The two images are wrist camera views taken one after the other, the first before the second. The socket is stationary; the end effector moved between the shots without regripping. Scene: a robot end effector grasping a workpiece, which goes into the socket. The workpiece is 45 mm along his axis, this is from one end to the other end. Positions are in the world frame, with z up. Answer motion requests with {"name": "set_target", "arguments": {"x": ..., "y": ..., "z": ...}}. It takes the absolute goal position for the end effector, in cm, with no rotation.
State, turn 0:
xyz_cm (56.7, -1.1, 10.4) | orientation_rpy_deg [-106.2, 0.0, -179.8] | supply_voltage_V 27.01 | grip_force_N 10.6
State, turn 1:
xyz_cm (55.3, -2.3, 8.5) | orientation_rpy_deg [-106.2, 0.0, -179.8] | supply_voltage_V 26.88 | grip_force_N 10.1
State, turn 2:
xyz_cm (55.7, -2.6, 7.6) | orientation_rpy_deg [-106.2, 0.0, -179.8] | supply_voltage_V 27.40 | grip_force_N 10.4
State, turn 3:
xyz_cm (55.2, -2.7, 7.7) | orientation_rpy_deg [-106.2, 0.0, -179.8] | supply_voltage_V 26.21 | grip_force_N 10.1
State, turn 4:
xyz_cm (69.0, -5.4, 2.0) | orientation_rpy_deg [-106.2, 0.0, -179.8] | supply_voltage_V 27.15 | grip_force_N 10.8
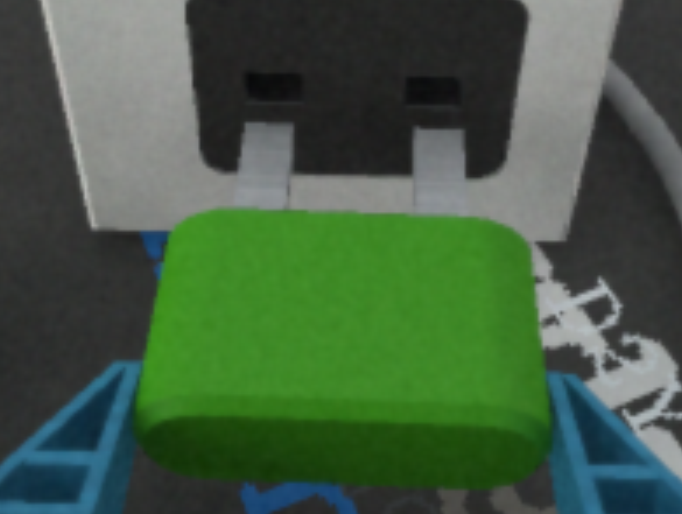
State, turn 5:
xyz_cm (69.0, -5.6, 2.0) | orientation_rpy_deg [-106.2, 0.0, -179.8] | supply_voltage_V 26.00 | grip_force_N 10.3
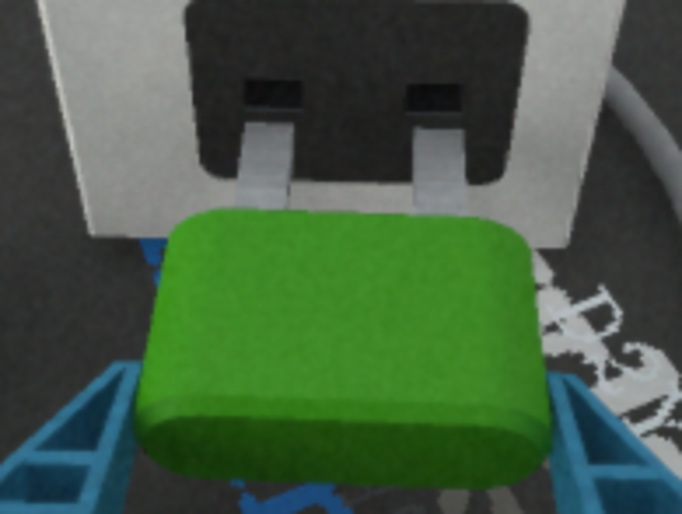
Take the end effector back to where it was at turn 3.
{"name": "set_target", "arguments": {"x": 55.2, "y": -2.7, "z": 7.7}}
